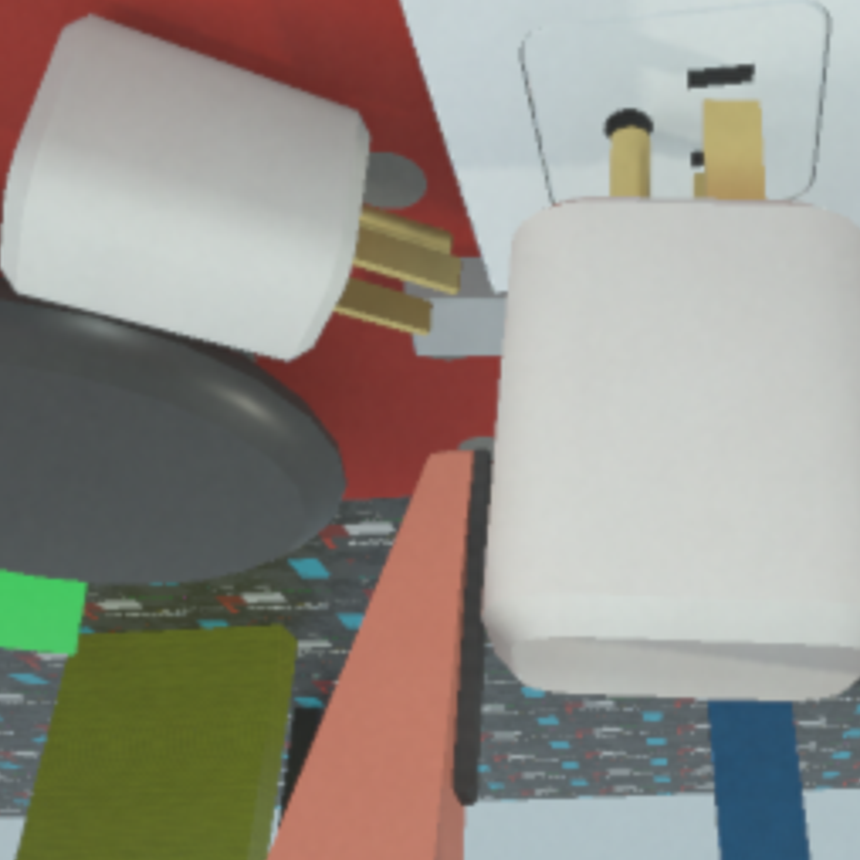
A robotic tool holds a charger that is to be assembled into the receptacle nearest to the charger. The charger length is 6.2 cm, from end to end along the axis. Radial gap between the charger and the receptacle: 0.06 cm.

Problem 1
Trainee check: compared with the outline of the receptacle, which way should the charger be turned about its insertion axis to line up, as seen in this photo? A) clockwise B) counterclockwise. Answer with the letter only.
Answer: B
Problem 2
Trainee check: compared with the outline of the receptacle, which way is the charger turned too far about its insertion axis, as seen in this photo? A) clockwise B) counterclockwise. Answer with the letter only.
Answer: A
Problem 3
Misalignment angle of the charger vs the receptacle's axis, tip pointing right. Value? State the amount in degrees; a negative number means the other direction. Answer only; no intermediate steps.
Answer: +4
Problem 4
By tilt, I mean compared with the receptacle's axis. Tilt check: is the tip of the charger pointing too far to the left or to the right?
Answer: right
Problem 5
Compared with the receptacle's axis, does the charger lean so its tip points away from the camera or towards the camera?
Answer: towards
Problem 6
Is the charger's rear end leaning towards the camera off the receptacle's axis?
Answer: no
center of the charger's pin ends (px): (680, 139)
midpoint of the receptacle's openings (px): (677, 122)
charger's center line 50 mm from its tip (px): (685, 547)
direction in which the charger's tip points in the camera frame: [0.03, -0.89, 0.45]
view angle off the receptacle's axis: 44°
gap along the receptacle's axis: 2.7 mm
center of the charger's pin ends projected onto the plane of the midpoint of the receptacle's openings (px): (679, 122)
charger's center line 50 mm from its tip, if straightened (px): (716, 531)
